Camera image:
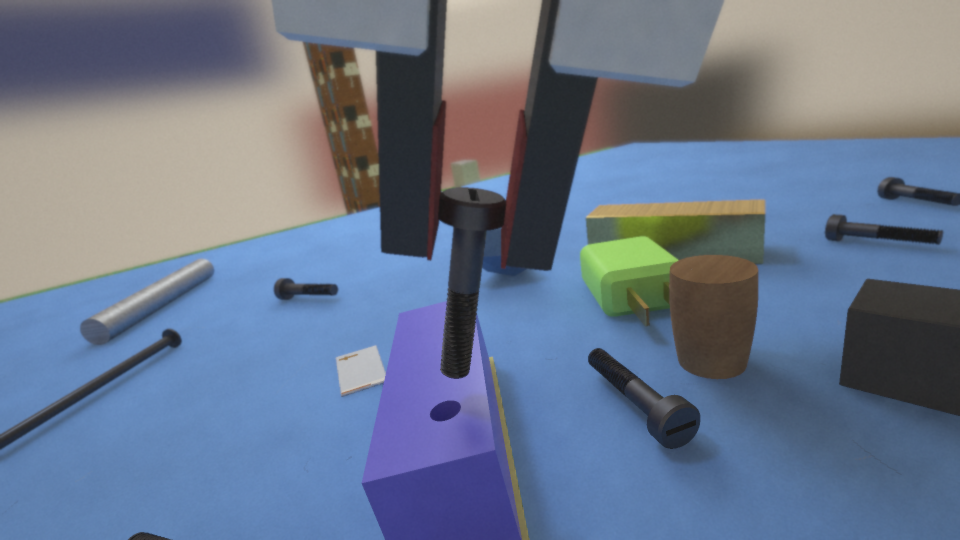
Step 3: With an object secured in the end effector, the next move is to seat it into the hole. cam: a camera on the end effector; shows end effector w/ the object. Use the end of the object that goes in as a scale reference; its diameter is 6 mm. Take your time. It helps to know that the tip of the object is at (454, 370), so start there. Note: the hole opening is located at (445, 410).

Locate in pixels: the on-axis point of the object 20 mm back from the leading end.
(464, 278)

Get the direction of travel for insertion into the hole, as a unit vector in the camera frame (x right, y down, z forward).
[0.24, 0.91, 0.33]

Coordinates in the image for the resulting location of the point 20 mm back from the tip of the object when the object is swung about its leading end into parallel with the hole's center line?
(427, 278)

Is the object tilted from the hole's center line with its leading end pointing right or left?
left

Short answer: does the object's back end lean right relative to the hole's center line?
yes

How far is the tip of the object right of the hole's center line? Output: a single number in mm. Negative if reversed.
4.1

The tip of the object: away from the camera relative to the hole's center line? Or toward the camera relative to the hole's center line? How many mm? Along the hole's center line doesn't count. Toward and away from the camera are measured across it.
away, 2.4 mm

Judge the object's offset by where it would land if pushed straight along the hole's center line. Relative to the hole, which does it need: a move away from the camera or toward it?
toward

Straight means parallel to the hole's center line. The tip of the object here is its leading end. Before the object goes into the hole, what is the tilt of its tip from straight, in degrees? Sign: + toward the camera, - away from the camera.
-8.1°

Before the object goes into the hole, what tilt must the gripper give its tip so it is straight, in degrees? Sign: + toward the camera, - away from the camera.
+8.1°
